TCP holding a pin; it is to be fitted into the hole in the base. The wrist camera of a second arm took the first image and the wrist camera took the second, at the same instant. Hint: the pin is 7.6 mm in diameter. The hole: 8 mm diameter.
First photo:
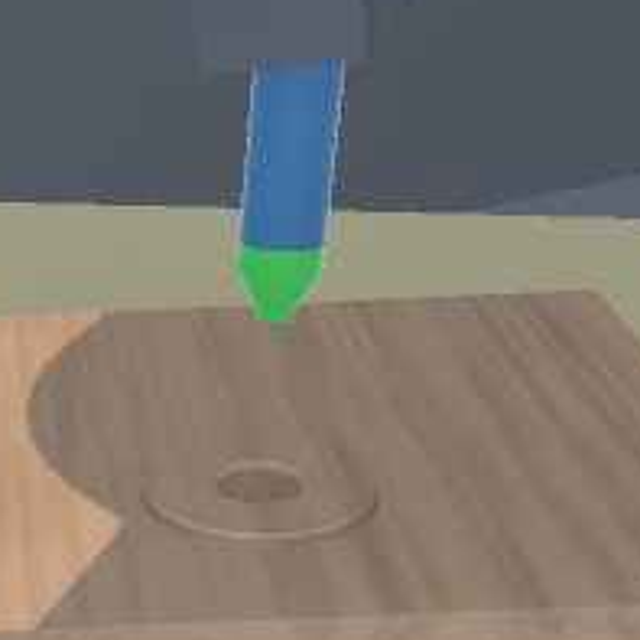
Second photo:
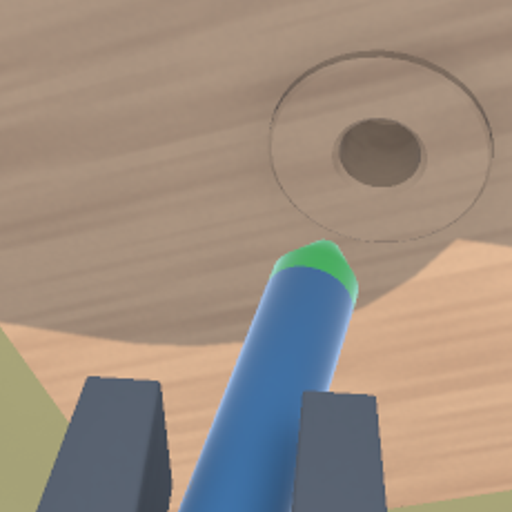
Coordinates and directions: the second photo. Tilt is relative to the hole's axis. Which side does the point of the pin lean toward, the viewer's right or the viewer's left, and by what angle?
The viewer's right, 7°
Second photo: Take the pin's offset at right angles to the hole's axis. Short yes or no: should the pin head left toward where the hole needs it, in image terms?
No
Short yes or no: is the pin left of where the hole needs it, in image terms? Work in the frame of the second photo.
Yes
